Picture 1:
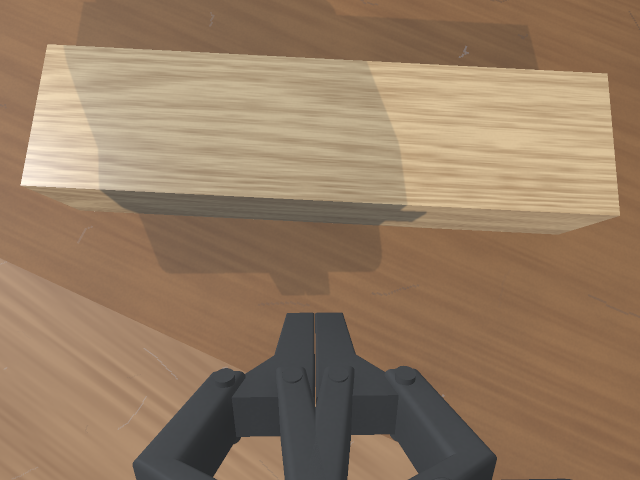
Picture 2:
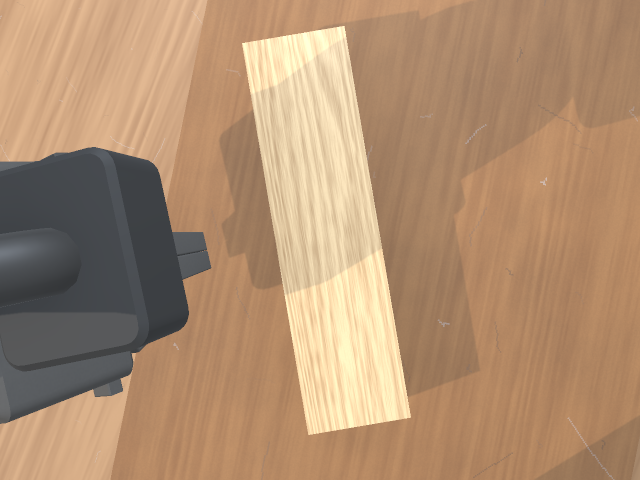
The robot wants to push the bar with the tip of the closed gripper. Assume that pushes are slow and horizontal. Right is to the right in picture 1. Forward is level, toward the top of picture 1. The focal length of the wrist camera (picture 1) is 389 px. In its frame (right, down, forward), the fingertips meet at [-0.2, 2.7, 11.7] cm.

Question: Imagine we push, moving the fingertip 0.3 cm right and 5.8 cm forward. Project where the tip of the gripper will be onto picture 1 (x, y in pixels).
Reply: [325, 148]

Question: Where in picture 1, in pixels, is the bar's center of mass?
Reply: [323, 147]

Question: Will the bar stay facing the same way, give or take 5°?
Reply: Yes
